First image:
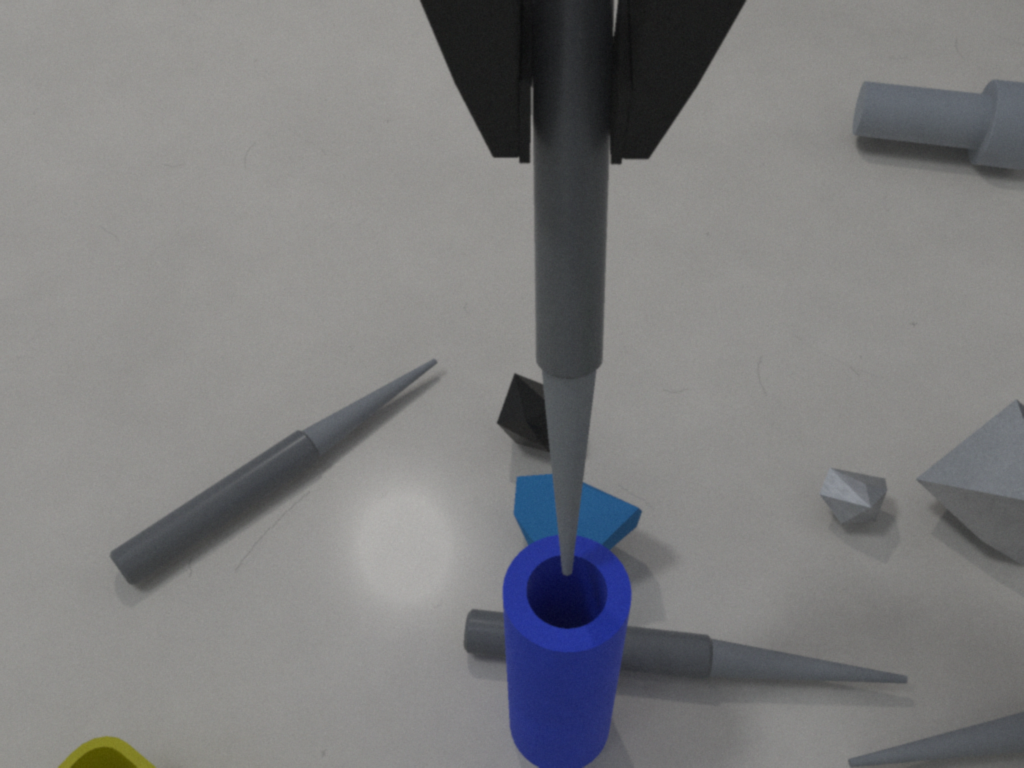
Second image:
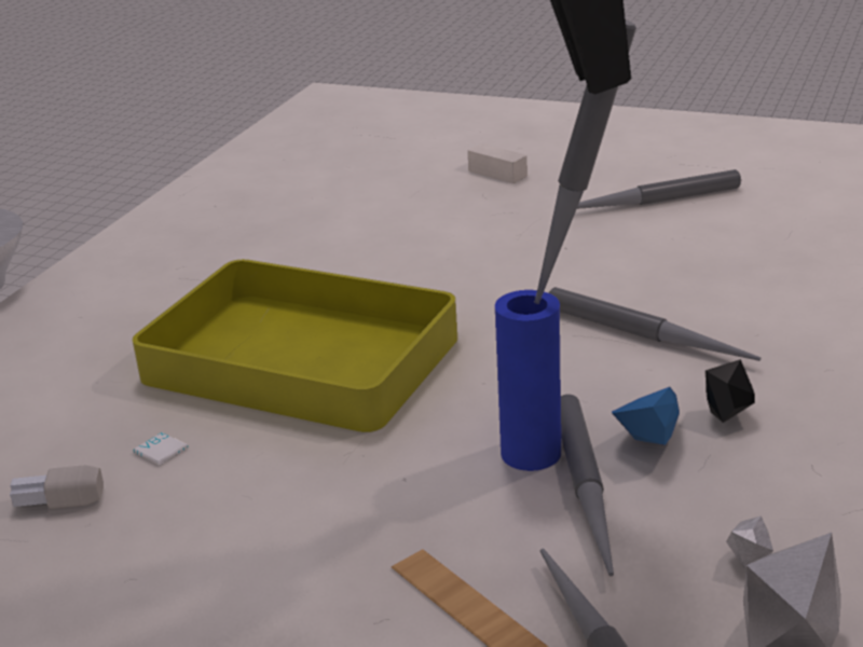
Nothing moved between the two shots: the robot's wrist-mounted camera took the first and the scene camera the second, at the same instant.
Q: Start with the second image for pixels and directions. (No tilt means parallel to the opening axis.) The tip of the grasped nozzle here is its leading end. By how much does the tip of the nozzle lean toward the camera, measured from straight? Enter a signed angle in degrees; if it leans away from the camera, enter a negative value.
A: 5°
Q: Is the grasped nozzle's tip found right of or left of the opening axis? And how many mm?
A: 4 mm right
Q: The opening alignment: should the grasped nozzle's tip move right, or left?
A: left
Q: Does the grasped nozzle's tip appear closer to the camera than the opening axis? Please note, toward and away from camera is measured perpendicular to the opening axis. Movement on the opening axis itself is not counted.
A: no
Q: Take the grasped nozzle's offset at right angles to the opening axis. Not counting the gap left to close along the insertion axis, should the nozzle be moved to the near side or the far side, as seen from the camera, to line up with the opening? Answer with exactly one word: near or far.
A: near
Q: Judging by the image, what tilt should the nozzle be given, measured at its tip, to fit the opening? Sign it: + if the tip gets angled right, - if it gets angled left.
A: 17°
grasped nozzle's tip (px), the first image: [567, 571]
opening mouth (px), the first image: [566, 590]
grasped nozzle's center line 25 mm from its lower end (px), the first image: [568, 478]
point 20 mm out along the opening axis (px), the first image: [569, 542]
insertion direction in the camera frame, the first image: [0.02, 0.64, 0.77]
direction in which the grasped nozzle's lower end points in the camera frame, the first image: [0.02, 0.83, 0.55]
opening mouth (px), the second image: [527, 304]
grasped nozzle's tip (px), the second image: [536, 302]
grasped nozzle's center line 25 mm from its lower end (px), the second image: [553, 247]
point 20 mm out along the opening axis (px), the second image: [525, 261]
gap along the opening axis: 0 mm
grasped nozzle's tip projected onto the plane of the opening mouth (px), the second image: [536, 303]
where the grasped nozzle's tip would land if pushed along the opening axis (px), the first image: [567, 572]
